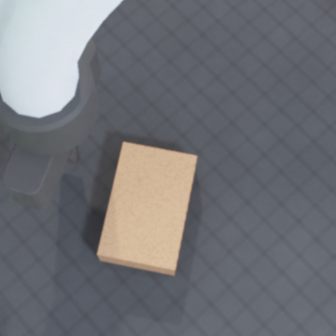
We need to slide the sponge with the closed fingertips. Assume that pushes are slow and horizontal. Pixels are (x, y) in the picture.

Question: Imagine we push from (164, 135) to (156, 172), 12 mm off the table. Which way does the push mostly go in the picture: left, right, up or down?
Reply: down

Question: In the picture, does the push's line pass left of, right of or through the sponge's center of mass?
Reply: Through it

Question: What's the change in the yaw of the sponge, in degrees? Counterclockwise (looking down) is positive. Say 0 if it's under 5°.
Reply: 0
